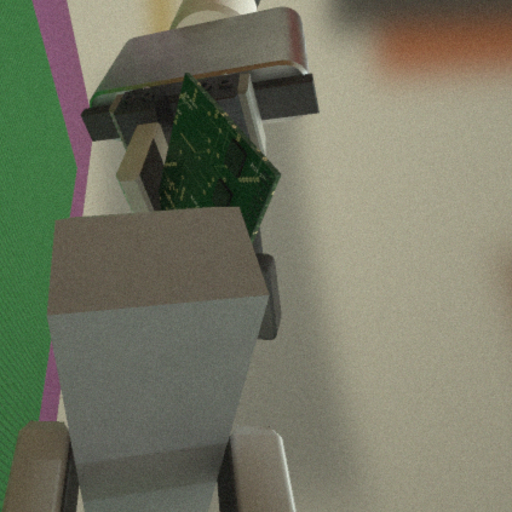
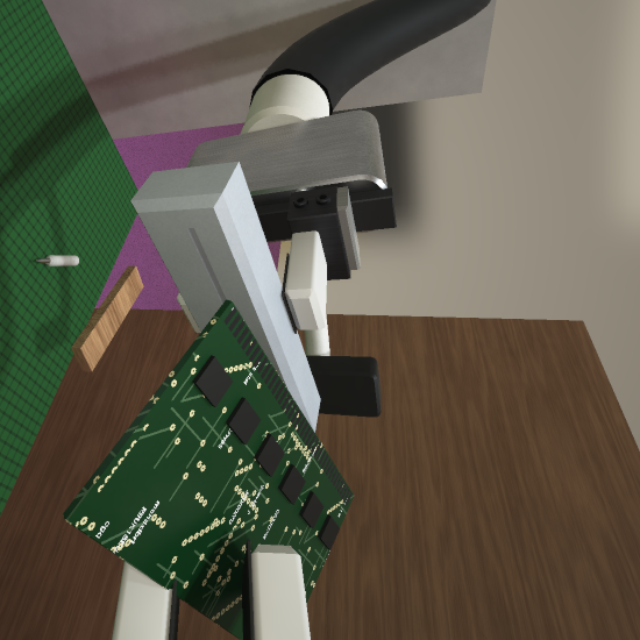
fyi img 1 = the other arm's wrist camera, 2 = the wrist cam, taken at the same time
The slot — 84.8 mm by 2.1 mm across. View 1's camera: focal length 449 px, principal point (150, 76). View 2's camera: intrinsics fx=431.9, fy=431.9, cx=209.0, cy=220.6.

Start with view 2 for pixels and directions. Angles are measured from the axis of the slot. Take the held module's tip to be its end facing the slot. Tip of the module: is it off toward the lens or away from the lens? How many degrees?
Toward the lens, 10°
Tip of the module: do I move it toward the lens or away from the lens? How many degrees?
Away from the lens, 10°
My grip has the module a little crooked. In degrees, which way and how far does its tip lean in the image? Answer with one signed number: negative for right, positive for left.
-16°
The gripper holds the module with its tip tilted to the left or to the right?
The tip is tilted to the right.
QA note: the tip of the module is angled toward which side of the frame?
Right
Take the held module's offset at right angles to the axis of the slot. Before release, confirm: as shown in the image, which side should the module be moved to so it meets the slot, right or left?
Left
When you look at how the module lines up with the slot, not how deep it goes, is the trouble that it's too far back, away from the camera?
No
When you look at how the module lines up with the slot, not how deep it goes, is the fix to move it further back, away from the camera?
Yes
